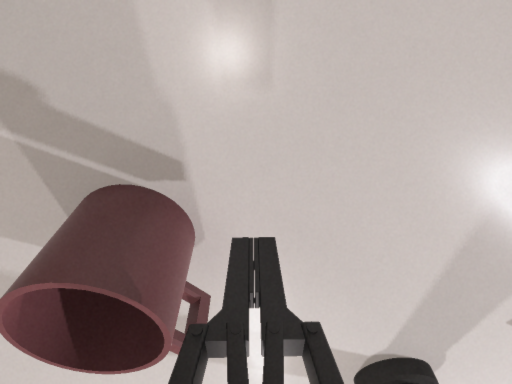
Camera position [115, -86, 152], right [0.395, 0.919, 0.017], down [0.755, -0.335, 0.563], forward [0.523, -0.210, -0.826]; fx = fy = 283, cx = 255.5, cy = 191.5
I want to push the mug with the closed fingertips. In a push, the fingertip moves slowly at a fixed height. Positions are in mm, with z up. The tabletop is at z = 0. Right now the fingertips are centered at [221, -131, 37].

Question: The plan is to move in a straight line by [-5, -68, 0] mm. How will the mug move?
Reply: It slides along with almost no turn.

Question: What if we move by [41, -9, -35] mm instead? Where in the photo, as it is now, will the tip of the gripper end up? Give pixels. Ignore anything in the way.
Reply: [264, 251]

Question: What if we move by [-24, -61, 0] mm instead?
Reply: [138, 249]

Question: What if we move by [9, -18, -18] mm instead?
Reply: [233, 243]

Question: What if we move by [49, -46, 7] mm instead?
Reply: [219, 321]

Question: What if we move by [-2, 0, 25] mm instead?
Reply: [252, 280]

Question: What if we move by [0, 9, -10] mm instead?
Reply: [267, 229]
